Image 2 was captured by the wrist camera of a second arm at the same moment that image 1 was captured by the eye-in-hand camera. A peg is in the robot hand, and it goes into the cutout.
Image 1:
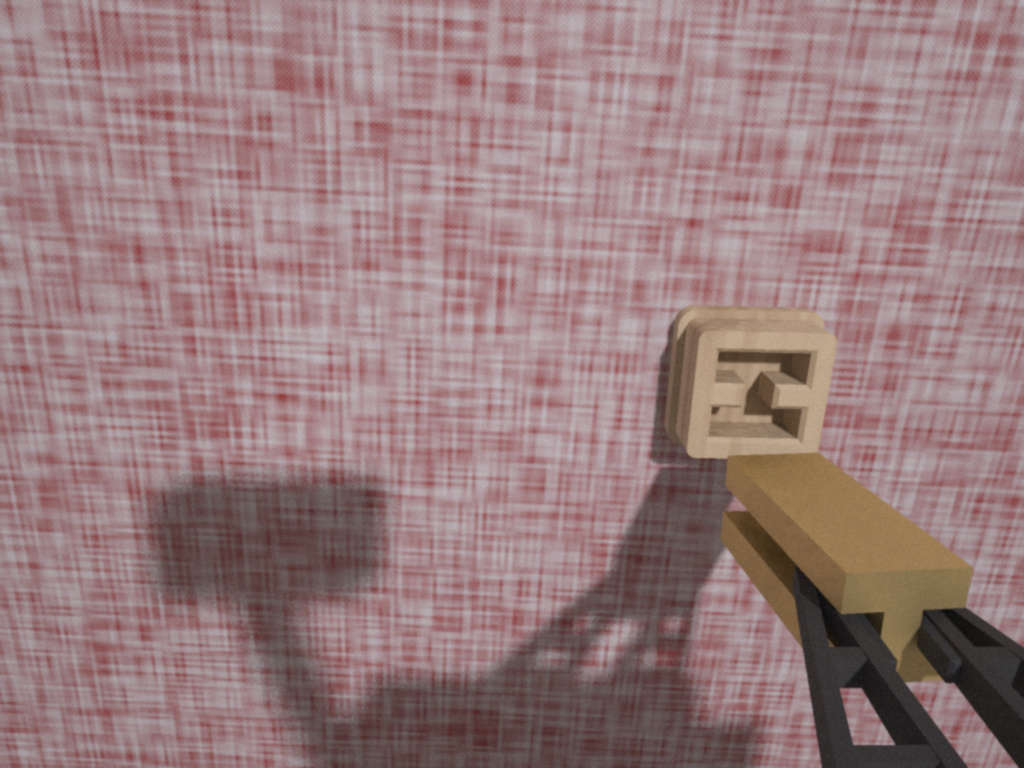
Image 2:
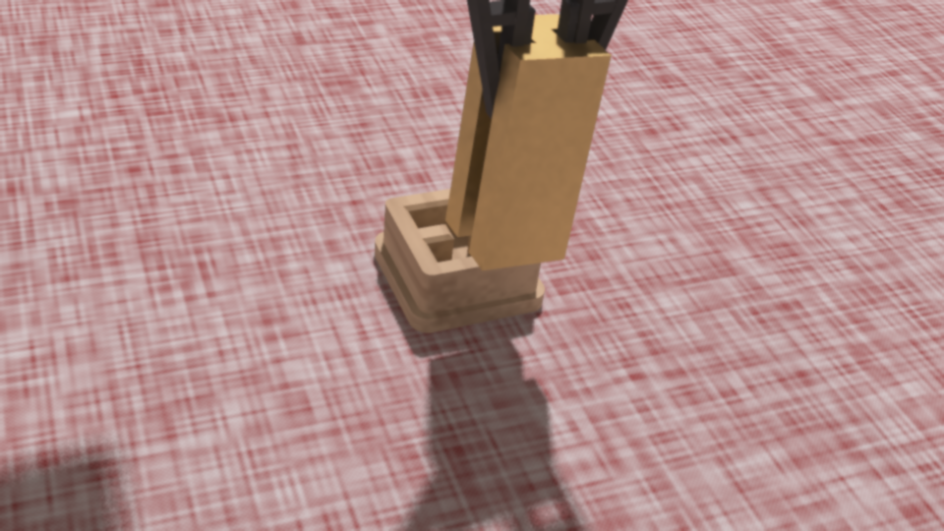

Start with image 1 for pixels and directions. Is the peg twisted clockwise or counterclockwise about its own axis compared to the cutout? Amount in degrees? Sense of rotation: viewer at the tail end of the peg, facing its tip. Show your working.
Across its tip, its midline runs from (764, 538) to (773, 453)
Matched to the cutout, that would run from (763, 538) to (774, 453)
So it's rolled about 1° counterclockwise
Answer: 1 degree counterclockwise
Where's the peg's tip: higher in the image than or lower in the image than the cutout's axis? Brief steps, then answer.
Tip at (768, 496), cutout at (760, 397)
Gap along the axis ≈ 10.5 mm
Pushed straight in, it lands at (753, 475)
Its miss has a component of 78.7 px down in the image
Scale that way ≈ 4.04 px/mm
Offset = 78.7 / 4.04 = 19.5 mm
Answer: lower
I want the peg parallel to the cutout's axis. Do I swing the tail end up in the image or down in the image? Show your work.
Tip at (768, 496)
30 mm back along its center line: (838, 566)
If it were straight, that would be at (824, 575)
The difference has a component of 8.9 px up in the image
At about 4.82 px/mm, that's 8.9 / 4.82 = 1.8 mm
Its tail end leans asin(1.8 / 30) = 3° that way, so its tip points down in the image
Answer: down
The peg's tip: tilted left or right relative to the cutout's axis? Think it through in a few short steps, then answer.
Tip at (768, 496)
30 mm back along its center line: (838, 566)
If it were straight, that would be at (824, 575)
The difference has a component of 13.7 px right
At about 5.53 px/mm, that's 13.7 / 5.53 = 2.5 mm
Its tail end leans asin(2.5 / 30) = 5° that way, so its tip points left
Answer: left
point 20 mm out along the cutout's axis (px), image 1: (792, 432)
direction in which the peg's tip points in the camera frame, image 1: [-0.08, -0.27, 0.96]
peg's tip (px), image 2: (504, 239)
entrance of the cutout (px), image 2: (462, 226)
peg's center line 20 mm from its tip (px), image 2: (519, 161)
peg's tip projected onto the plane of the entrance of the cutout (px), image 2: (499, 275)
